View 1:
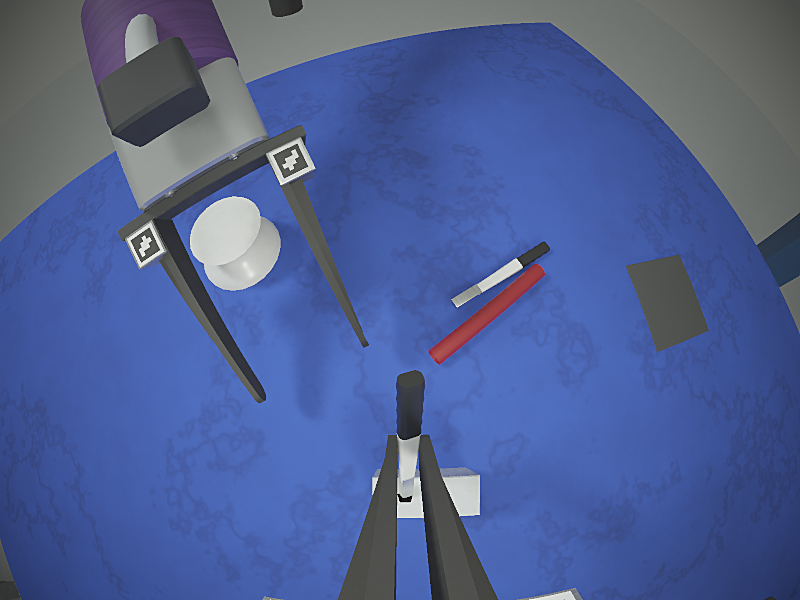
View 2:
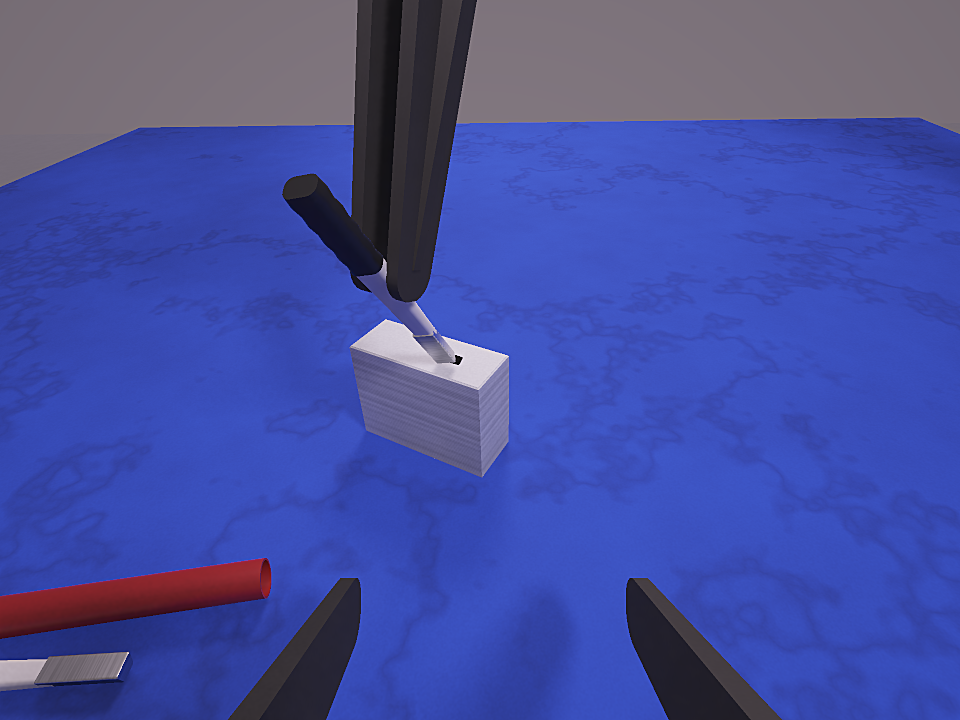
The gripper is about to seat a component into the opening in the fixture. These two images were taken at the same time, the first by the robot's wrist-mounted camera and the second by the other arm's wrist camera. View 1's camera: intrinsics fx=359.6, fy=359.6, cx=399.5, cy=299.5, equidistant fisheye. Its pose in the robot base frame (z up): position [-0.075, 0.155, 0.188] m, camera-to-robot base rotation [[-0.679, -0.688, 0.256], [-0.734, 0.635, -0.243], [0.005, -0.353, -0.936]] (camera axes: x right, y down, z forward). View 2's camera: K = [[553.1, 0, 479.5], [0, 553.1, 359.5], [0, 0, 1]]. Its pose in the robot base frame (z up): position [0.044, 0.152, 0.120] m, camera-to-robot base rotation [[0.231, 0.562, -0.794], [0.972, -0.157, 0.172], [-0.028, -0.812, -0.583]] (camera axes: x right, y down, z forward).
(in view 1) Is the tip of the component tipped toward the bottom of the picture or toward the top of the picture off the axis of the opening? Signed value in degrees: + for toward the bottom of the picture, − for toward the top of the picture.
33
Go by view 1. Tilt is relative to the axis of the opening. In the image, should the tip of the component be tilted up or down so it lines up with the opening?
up
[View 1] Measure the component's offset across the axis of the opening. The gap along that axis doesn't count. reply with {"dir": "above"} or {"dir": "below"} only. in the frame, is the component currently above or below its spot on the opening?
{"dir": "above"}
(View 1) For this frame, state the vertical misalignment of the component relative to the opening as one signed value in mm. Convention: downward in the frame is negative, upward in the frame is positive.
+2.6 mm
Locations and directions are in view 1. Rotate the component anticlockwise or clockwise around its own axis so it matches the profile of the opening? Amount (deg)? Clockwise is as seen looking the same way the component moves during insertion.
21° clockwise
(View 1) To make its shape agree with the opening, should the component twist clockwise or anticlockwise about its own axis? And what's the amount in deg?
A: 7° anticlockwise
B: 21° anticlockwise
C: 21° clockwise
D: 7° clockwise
C
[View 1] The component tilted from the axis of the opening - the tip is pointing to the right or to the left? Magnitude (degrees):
0°
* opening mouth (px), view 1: (405, 497)
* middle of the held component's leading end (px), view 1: (406, 493)
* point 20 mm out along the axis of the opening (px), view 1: (406, 506)
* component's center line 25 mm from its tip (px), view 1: (407, 469)
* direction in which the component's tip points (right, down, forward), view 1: [0.00, 0.81, 0.59]
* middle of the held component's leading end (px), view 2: (446, 357)
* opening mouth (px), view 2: (452, 358)
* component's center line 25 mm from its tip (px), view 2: (416, 321)
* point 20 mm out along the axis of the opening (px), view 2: (449, 305)
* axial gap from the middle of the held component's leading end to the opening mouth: 2.0 mm
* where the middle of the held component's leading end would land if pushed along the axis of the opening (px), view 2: (447, 362)
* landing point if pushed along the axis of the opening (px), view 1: (406, 492)
